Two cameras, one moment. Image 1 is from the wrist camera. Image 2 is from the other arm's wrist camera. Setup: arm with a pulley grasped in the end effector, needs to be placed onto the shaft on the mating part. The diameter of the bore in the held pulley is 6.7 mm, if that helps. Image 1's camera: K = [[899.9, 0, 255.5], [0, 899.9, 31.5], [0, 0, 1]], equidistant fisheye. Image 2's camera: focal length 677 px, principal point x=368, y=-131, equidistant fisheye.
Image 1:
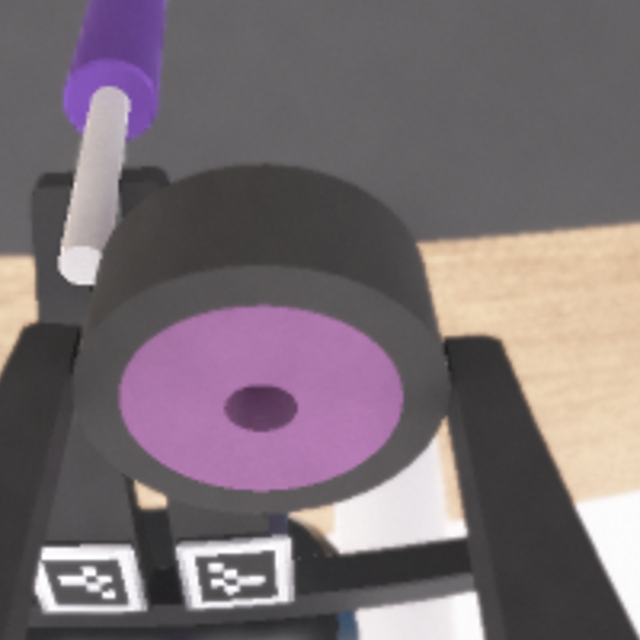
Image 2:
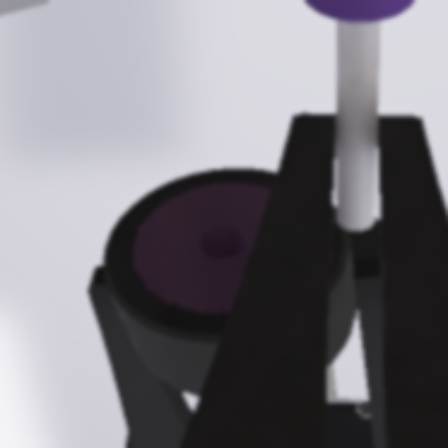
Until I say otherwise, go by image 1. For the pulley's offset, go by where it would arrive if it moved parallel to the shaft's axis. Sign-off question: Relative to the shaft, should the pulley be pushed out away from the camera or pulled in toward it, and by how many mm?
In toward the camera, 2.5 mm

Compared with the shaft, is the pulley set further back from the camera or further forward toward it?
Further back

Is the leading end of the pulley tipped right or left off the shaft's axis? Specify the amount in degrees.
3.9° right

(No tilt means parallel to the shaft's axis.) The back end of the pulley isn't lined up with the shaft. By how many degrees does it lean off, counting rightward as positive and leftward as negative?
-3.9°

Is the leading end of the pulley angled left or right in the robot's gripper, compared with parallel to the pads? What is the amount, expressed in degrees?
0.6° left

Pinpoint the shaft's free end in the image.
x=83, y=266

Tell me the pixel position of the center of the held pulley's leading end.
x=261, y=297

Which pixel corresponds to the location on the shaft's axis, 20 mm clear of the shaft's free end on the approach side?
x=63, y=407

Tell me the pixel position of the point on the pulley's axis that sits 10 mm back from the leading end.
x=261, y=364

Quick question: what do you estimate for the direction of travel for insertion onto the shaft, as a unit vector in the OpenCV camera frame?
[-0.06, -0.41, 0.91]

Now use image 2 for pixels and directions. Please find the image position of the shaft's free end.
x=355, y=217

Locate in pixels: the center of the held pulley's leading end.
x=223, y=241

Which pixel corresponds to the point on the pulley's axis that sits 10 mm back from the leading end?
x=234, y=285

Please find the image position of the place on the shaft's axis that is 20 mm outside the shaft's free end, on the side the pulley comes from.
x=354, y=301

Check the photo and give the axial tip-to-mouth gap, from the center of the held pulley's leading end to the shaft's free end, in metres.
0.0013

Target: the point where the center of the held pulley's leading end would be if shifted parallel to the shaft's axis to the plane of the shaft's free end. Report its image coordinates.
x=222, y=235

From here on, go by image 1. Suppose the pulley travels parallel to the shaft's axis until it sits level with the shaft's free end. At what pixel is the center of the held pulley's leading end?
x=260, y=289

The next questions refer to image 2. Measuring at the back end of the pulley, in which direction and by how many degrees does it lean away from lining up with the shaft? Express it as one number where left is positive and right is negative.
-3.9°
